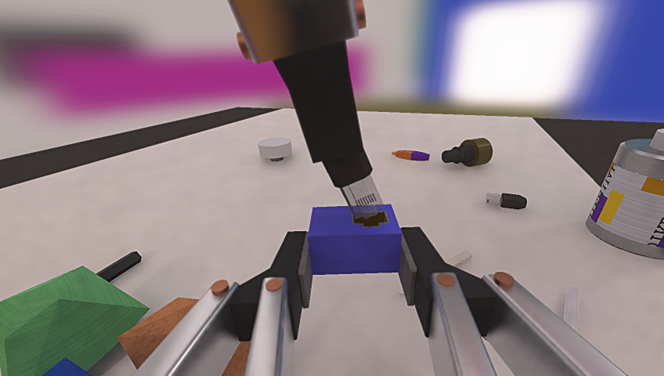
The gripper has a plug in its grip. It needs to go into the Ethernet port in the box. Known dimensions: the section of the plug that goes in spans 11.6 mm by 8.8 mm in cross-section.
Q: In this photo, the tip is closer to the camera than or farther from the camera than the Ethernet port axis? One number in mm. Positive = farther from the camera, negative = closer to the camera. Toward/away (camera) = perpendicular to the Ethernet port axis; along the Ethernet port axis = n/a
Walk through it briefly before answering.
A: Tip at (369, 209), Ethernet port at (369, 217)
Gap along the axis ≈ 2.3 mm
Pushed straight in, it lands at (369, 214)
Its miss has a component of 2.7 px farther from the camera
Scale that way ≈ 1.43 px/mm
Offset = 2.7 / 1.43 = 1.9 mm
Final answer: 1.9
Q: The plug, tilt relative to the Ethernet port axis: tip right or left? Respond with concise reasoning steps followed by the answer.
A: Tip at (369, 209)
20 mm back along its center line: (347, 163)
If it were straight, that would be at (369, 158)
The difference has a component of 22.0 px left
At about 2.93 px/mm, that's 22.0 / 2.93 = 7.5 mm
Its rear end leans asin(7.5 / 20) = 22° that way, so its tip points right
Final answer: Right
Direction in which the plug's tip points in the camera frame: [0.43, 0.82, 0.37]
